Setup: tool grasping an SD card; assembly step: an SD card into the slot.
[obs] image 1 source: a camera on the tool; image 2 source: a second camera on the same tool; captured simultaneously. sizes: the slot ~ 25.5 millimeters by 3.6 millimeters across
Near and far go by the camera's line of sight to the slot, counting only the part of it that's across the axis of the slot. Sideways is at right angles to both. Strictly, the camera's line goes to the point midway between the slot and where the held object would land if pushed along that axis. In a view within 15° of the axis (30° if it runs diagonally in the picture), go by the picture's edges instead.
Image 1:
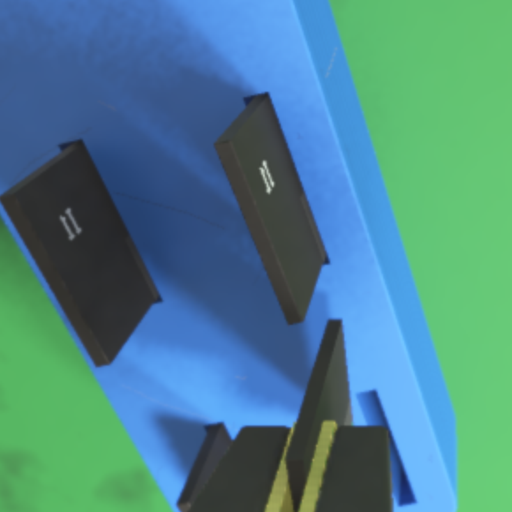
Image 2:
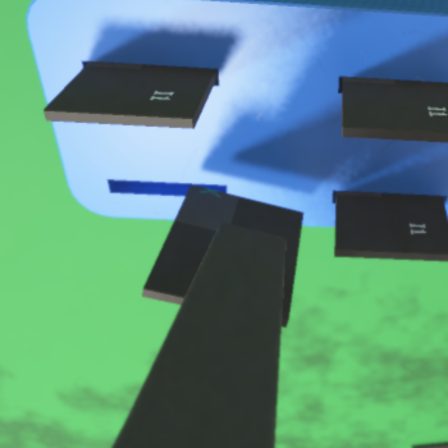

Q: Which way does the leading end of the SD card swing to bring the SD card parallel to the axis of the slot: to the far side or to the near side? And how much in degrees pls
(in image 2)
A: Near side, 1.2°
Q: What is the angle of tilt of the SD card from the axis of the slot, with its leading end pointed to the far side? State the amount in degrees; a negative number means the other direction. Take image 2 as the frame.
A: 1.2
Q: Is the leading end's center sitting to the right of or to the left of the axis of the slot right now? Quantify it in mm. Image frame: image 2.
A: Right, 16 mm
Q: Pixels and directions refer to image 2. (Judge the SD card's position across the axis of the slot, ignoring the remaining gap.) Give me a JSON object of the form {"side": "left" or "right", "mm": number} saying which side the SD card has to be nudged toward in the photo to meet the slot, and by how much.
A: {"side": "left", "mm": 16}
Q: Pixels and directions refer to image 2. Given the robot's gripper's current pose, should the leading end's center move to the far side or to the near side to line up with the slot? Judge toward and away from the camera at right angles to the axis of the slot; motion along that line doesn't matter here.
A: Far side
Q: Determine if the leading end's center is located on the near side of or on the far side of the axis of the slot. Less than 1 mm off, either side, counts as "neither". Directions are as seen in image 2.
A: Near side
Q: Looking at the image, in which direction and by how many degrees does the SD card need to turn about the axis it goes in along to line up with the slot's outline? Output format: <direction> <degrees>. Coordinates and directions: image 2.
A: counterclockwise 13.1
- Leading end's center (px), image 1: (343, 385)
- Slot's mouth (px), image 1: (387, 450)
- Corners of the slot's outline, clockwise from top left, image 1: (355, 393), (376, 389), (417, 503), (398, 507)
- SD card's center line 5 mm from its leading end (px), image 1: (338, 404)
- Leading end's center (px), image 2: (247, 201)
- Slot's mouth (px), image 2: (168, 189)
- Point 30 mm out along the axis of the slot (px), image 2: (125, 284)
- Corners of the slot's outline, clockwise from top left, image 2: (106, 179), (226, 185), (227, 198), (109, 193)
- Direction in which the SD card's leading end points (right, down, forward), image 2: [0.00, -0.56, 0.83]
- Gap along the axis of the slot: 5 mm
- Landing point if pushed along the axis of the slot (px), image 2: (251, 187)
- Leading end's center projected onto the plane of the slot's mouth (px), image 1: (347, 366)
